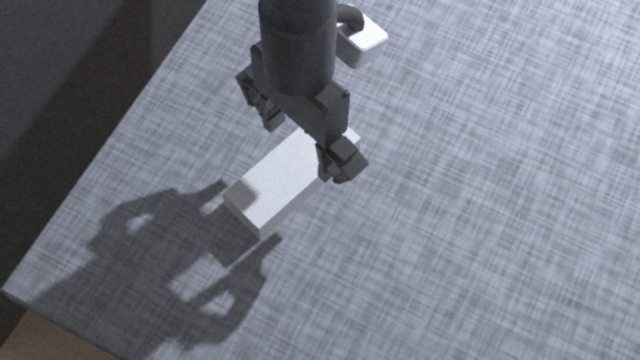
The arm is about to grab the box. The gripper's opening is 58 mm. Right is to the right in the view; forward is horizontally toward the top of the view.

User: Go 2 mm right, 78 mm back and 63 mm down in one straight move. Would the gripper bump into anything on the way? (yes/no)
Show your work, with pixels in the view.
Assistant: Path of the gripper's tip: (301, 148) to (303, 257)
Height above the table: 49 mm to -14 mm
After 34 mm, a finger hits the box at (271, 170).
Answer: yes
